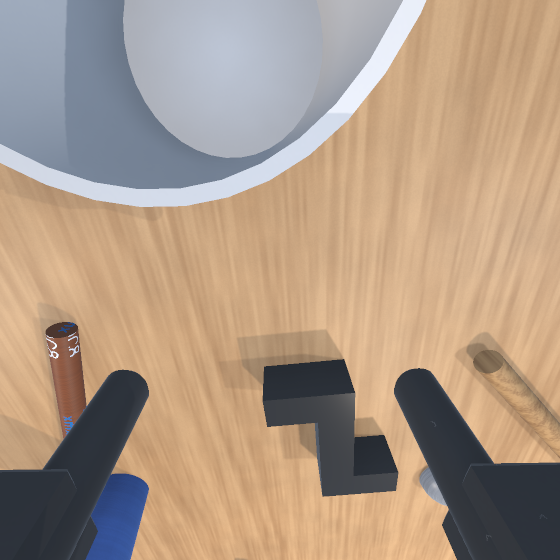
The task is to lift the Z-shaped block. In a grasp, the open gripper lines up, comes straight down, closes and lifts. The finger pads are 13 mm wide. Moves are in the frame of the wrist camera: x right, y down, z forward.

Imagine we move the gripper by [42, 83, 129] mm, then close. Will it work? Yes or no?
Yes

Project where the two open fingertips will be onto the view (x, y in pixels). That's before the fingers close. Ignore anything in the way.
[287, 433] and [380, 432]
